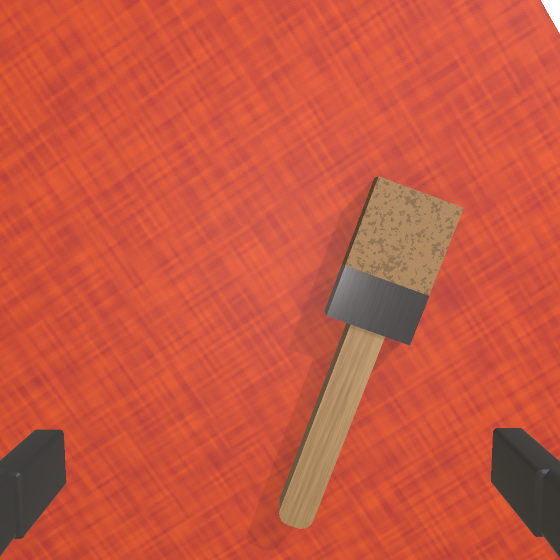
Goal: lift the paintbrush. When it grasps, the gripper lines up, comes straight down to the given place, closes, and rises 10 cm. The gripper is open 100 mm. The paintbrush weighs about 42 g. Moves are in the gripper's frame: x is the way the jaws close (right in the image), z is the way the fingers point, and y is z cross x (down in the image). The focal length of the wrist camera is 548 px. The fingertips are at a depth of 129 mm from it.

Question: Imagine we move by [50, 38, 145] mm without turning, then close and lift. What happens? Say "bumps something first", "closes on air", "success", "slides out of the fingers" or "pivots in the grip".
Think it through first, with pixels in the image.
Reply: Open fingertips: [278, 405] and [476, 404]
Their height above the table: 7 mm
Way in: clear.
The fingers overlap it by 5 mm from their tips.
Width at the pads: 19 mm
Once gripped, the pads press on it about 5° from head-on.
Weight: about 42 g
Center of mass: [365, 330], 40 mm horizontally from the middle of where it's gripped
The pads can hold that.
Answer: success
